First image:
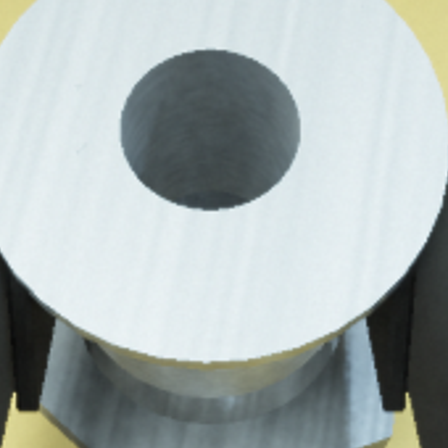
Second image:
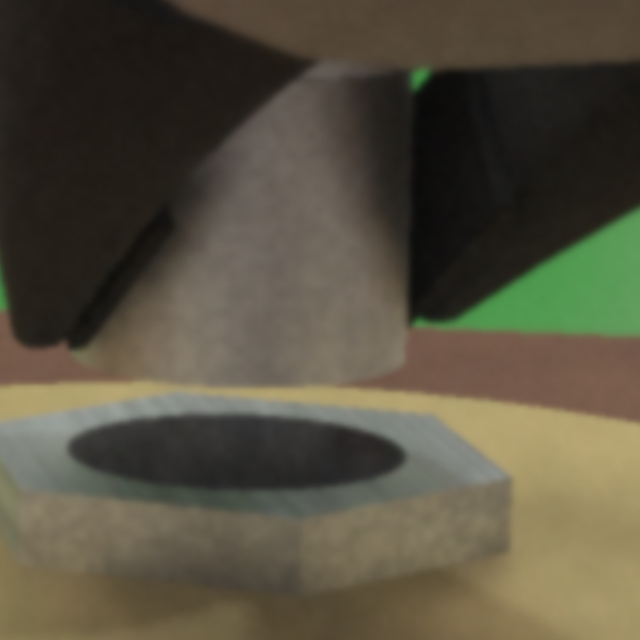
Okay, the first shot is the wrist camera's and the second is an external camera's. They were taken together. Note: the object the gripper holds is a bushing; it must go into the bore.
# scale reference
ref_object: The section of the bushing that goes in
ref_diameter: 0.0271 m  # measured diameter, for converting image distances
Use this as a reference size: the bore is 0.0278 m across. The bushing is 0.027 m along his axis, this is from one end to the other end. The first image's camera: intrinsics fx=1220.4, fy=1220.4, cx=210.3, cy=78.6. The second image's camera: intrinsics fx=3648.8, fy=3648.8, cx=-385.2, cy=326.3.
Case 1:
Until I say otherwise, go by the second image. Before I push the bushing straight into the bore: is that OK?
Yes. It's lined up and straight, so push it straight in.

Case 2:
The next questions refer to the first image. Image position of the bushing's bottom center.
[211, 256]

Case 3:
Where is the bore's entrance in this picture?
[211, 286]

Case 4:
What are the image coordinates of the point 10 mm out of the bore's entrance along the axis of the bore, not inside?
[211, 250]

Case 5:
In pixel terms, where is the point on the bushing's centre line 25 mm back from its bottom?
[210, 139]

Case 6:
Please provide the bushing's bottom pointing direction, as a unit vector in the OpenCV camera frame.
[0.00, 0.49, 0.87]

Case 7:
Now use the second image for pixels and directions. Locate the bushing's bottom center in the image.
[237, 353]

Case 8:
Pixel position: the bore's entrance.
[235, 450]

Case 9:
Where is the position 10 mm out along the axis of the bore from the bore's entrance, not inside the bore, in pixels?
[238, 332]

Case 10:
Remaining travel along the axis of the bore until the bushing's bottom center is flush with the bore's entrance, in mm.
8 mm

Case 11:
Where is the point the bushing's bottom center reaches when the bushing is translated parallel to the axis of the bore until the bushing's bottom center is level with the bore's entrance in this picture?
[235, 450]

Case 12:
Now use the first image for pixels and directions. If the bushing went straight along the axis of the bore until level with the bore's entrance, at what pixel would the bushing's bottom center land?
[211, 286]
